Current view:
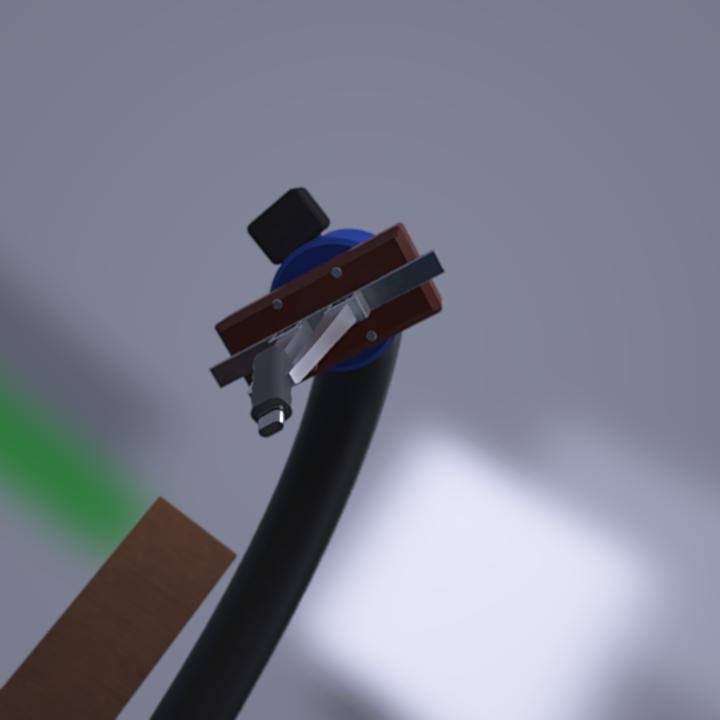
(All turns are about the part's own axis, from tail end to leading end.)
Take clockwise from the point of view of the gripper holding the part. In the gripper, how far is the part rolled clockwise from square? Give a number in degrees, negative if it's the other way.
+3
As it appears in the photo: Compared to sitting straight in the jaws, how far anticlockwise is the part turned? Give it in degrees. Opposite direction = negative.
+3
